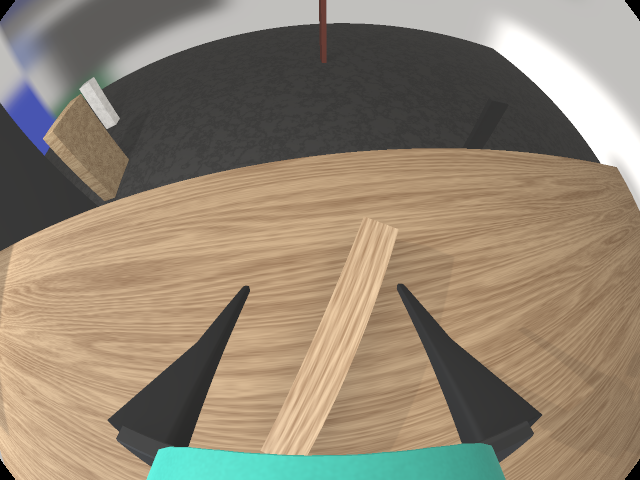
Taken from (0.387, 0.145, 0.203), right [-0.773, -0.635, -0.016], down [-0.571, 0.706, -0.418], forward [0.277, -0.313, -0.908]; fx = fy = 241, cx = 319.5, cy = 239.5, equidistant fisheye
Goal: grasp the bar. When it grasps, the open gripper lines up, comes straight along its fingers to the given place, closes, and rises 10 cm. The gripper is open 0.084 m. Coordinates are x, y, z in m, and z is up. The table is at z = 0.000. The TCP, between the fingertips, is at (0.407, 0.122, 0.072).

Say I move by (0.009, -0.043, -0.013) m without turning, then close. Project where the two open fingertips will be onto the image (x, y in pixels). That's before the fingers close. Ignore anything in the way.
(289, 236) and (411, 235)

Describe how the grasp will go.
The fingers miss it, and close on air.

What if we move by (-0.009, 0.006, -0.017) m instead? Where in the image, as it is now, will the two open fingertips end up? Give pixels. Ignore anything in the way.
(261, 310) and (395, 308)

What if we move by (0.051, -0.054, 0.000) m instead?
(256, 184) and (375, 181)

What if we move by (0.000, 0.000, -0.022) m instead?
(259, 296) and (387, 294)

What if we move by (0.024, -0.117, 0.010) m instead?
(341, 141) and (444, 147)
